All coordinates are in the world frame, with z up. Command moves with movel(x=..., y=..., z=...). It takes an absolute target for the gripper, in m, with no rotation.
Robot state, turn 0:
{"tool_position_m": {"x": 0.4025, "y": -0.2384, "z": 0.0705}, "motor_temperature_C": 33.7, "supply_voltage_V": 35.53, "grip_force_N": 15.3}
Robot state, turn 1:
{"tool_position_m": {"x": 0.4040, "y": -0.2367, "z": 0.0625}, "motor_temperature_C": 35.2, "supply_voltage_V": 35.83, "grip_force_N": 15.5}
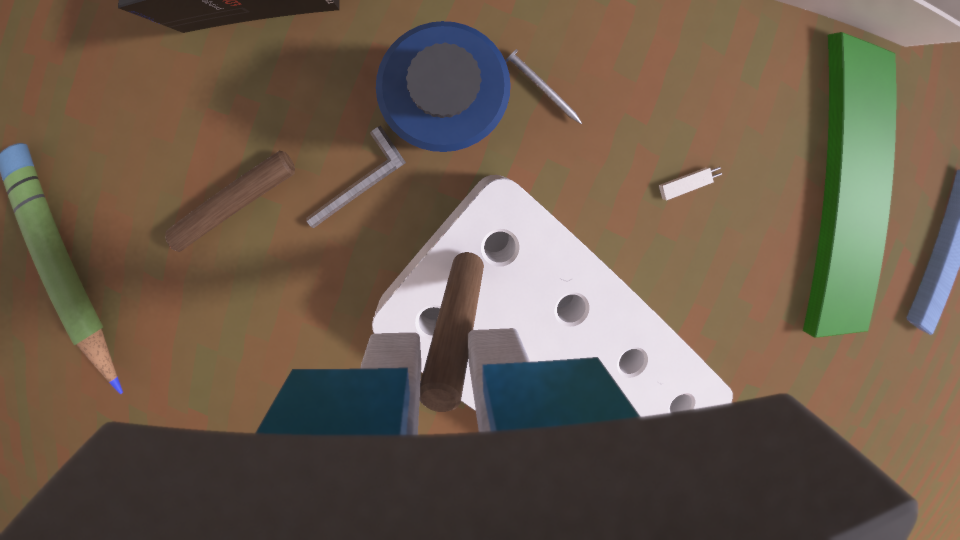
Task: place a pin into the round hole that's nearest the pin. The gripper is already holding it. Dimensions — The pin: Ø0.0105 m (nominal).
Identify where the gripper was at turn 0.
{"x": 0.4025, "y": -0.2384, "z": 0.0705}
